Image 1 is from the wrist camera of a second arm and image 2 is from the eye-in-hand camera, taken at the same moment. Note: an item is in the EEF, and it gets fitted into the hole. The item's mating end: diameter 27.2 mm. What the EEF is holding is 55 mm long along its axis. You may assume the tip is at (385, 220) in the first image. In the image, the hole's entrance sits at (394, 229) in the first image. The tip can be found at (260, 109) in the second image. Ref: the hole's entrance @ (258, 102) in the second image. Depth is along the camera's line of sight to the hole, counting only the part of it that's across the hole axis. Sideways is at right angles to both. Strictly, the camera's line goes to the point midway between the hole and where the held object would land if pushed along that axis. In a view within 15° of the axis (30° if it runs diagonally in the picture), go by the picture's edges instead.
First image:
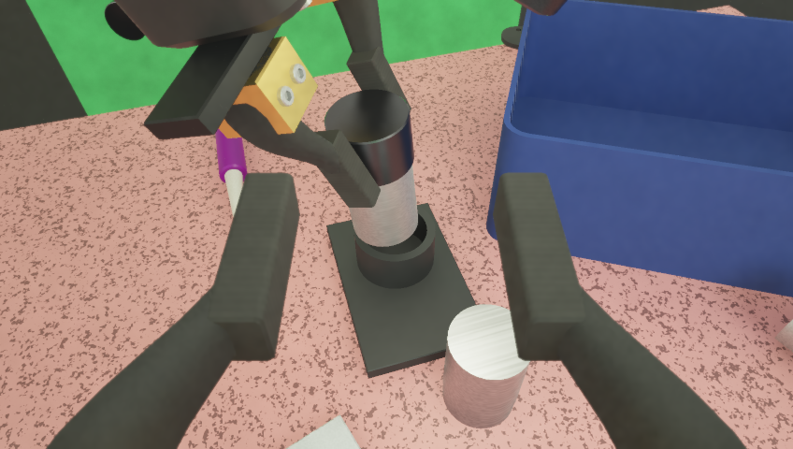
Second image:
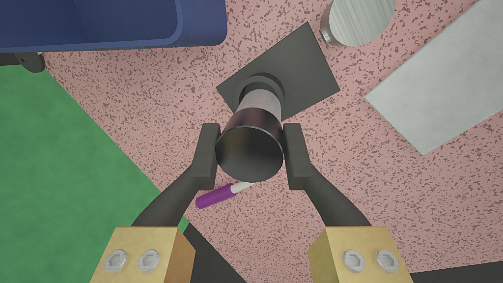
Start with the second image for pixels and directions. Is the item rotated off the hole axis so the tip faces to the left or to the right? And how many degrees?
left, 5°
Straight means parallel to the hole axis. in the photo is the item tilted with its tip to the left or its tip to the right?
left
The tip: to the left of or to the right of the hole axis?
right
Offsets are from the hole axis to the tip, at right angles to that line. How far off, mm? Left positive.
-3.6 mm
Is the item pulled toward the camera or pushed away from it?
pushed
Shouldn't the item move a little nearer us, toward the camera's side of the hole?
Yes
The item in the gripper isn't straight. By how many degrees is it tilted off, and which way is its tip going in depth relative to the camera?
2°, tip toward the camera
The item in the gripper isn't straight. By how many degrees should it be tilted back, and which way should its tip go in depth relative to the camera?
2°, tip away from the camera
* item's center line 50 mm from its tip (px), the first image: (368, 127)
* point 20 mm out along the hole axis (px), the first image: (393, 196)
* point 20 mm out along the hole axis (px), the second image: (253, 110)
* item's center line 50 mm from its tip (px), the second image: (250, 150)
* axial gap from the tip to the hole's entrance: 7.0 mm
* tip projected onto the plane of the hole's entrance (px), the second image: (261, 106)
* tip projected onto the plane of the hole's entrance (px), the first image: (386, 232)
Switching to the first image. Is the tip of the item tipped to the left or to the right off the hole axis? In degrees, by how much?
right, 5°
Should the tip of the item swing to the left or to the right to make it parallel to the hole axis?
left
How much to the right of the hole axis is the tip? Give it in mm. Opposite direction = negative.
-3.6
